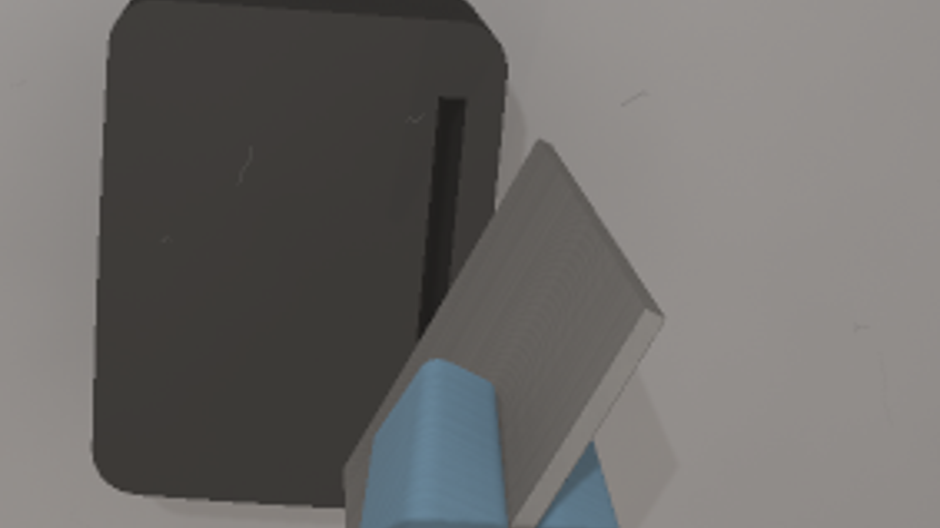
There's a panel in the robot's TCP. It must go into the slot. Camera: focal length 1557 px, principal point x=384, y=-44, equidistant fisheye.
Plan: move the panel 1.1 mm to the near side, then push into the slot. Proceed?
No. That move goes the wrong way. Roll the panel 24° counterclockwise, as seen from its tail end. Shift the panel 1.1 mm to the far side. Then push it straight in.
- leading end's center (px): x=445, y=311
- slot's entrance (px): x=435, y=284
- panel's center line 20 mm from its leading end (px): x=458, y=364
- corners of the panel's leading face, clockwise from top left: x=537, y=138, x=551, y=145, x=358, y=472, x=344, y=465
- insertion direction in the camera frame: [-0.06, -0.11, 0.99]
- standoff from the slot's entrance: 14.4 mm
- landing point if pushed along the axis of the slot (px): x=436, y=276
